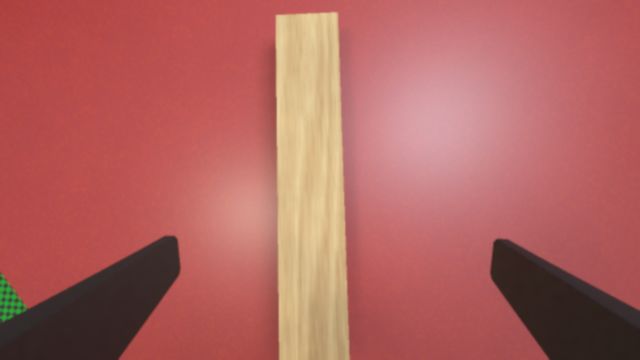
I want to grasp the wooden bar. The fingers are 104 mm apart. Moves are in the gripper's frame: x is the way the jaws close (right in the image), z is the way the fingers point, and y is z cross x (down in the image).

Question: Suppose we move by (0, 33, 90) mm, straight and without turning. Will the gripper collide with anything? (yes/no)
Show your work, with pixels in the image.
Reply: Path of the gripper's tip: (332, 255) to (332, 241)
Height above the table: 136 mm to 41 mm
Nothing is in the way.
Answer: no
